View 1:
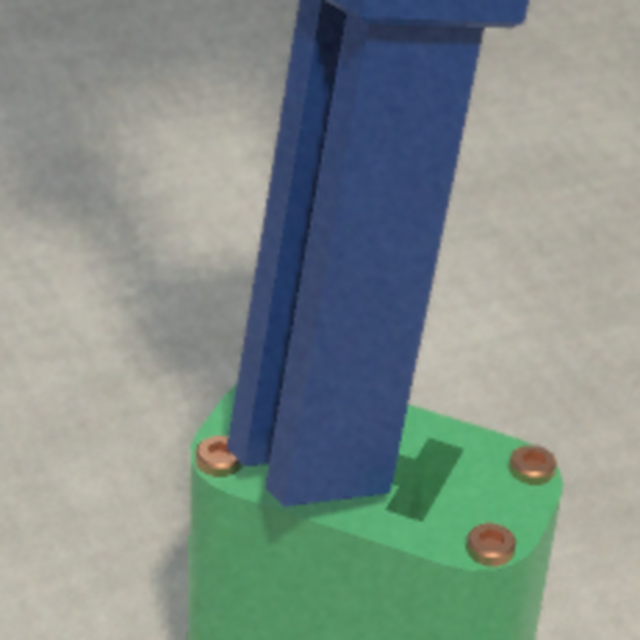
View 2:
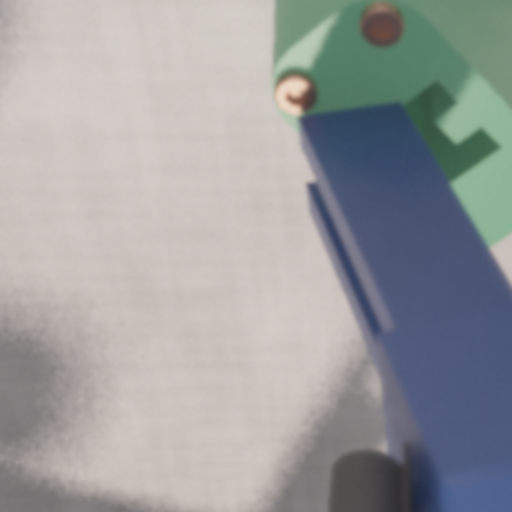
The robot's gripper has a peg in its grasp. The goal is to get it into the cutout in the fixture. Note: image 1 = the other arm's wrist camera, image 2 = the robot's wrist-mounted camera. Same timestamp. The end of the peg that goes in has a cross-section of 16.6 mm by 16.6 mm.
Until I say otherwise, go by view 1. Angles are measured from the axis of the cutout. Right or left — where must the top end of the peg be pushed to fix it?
It must be pushed to the left.
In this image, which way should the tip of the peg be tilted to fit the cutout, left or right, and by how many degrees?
Right, 5 degrees
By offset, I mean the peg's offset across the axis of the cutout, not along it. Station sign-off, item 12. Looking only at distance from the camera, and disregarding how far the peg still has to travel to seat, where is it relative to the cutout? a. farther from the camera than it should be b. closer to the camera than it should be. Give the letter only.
b
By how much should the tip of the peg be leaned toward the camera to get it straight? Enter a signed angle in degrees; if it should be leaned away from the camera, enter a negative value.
-15°
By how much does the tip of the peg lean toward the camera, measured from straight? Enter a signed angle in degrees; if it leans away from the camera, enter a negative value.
15°
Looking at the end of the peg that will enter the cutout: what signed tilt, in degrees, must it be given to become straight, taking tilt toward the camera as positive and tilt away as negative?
-15°
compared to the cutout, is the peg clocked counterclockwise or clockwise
clockwise
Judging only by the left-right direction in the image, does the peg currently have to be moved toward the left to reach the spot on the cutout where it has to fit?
No
